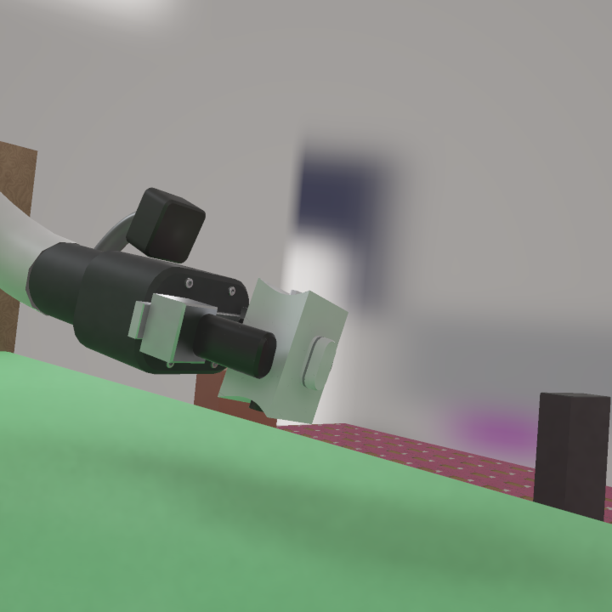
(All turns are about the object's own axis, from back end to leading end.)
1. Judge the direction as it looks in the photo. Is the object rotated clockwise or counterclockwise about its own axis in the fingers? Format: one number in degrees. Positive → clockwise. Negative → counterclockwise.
9
